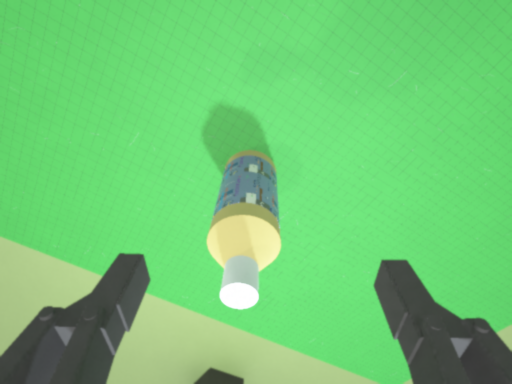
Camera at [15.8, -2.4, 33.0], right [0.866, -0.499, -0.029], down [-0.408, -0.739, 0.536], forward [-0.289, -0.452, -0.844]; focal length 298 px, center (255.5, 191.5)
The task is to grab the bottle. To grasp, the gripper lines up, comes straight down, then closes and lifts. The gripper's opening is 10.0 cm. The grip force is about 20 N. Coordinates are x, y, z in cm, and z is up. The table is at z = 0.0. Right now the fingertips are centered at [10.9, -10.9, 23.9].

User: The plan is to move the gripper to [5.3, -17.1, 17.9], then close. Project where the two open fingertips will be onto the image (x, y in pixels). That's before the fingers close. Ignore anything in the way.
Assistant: [171, 284] and [304, 288]

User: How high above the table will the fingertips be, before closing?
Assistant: 17.9 cm

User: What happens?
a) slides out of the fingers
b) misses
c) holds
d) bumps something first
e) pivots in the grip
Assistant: c

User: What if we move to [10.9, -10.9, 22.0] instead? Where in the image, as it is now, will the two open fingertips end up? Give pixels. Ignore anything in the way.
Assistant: [160, 238] and [364, 242]

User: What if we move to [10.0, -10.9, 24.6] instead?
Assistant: [125, 286] and [360, 292]

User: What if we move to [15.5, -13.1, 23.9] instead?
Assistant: [262, 263] and [500, 268]

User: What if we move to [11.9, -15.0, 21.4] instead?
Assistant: [223, 273] and [403, 278]

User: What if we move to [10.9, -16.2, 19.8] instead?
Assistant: [224, 270] and [383, 274]

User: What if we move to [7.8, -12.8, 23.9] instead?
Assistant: [124, 311] and [326, 317]

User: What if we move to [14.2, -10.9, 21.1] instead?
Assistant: [217, 201] and [425, 205]

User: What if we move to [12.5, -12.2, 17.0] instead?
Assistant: [216, 190] and [374, 193]
